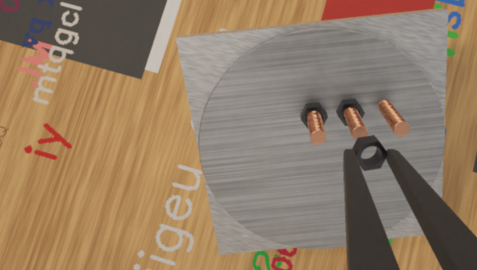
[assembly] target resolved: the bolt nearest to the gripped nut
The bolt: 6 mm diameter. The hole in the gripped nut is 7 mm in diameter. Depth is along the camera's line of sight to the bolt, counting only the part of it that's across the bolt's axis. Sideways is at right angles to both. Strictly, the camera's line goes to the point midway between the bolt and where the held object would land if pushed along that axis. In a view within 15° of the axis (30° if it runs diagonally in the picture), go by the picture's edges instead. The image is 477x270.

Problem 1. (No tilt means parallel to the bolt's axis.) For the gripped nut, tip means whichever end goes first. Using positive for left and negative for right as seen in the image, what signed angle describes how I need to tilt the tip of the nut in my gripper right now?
-7°
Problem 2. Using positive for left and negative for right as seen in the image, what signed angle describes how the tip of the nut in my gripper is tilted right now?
7°
